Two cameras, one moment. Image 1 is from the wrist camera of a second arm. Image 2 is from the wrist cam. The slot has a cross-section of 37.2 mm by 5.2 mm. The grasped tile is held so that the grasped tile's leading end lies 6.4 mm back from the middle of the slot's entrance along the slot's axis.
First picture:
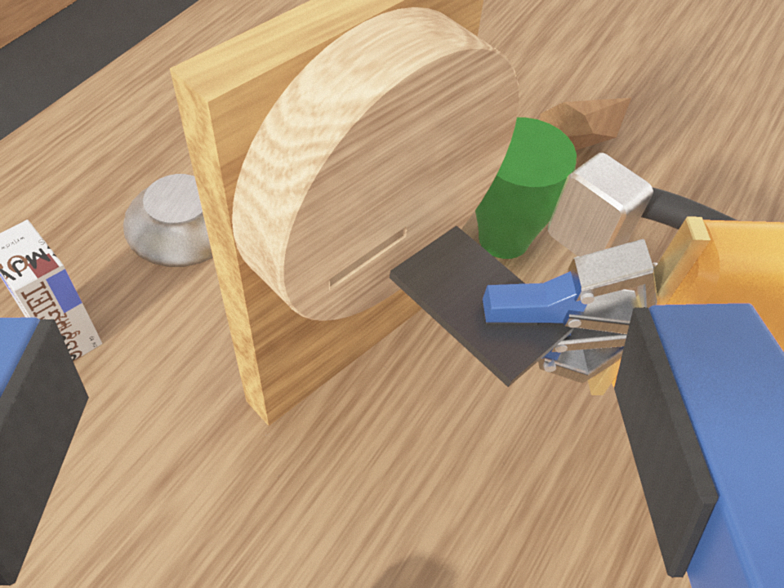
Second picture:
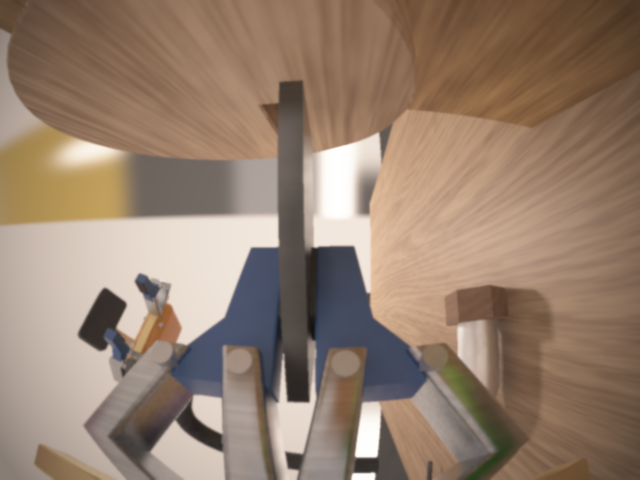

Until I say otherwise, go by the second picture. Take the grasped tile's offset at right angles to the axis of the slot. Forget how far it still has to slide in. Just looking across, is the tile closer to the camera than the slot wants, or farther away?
closer
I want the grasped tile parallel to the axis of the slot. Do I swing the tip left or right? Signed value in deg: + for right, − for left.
2
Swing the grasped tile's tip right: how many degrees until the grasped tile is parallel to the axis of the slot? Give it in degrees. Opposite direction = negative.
2
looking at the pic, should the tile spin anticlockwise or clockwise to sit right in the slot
anticlockwise
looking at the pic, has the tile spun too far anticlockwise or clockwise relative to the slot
clockwise
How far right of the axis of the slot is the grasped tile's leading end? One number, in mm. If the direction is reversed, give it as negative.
4.7
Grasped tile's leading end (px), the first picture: (423, 250)
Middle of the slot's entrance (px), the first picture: (369, 257)
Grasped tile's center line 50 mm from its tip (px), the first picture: (517, 333)
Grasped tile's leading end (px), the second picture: (299, 117)
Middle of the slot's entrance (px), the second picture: (282, 128)
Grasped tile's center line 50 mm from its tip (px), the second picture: (303, 319)
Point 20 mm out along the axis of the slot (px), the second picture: (280, 185)
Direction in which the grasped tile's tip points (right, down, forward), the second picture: [-0.02, -1.00, -0.02]
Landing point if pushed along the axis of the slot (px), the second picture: (300, 95)
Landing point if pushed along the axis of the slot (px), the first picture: (412, 241)
